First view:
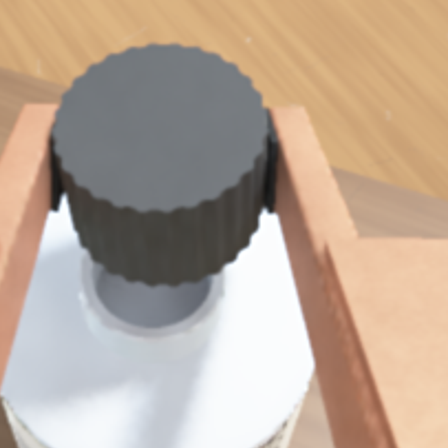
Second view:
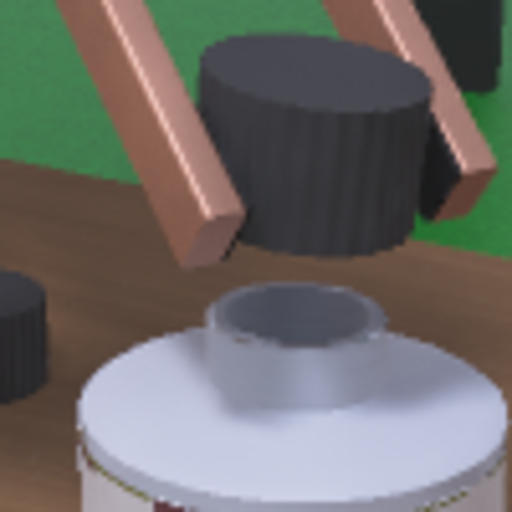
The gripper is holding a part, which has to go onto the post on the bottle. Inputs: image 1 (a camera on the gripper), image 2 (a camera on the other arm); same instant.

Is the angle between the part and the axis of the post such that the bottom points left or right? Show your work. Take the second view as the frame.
Bottom at [301, 212]
10 mm back along its center line: [309, 142]
If it were straight, that would be at [303, 141]
The difference has a component of 6.5 px right
At about 7.63 px/mm, that's 6.5 / 7.63 = 0.9 mm
Its upper end leans asin(0.9 / 10) = 5° that way, so its bottom points left
So: left

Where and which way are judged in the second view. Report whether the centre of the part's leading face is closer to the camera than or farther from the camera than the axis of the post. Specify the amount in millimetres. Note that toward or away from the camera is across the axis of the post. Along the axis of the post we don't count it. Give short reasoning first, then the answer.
The second view: bottom at [301, 212], post at [298, 313]
The first view: bottom at [166, 201], post at [152, 271]
Let g be the gap along the axis, d the offset away from the second view's camera, and s the offset to the right in the second view
s ≈ 0.1 mm
In the second view it looks 13.5 mm out along the axis: 0.92 g + 0.39 d = 13.5
In the first view it looks 10.8 mm out along the axis: 0.45 g - 0.75 d + 0.48 s = 10.8
Solving: g = 16.5 mm, d = -4.4 mm
So: closer, 4.4 mm

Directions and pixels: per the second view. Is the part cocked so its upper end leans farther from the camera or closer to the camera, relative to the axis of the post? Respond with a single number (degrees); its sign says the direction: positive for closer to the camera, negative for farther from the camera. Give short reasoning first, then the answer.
If it were straight, the part would be seen about 70° from end-on
It's seen about 68° from end-on
Its upper end leans 70 - 68 = 2° closer to the camera, so its bottom points farther from the camera
So: 2
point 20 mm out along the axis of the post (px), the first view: [152, 210]
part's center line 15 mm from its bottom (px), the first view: [161, 142]
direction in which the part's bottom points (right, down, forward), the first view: [0.05, 0.61, 0.79]
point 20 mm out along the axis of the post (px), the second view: [301, 176]
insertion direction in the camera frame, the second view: [-0.07, 0.88, 0.47]
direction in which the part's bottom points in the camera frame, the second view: [-0.15, 0.86, 0.48]
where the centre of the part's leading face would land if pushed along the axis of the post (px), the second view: [298, 326]
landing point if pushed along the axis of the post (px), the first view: [165, 251]
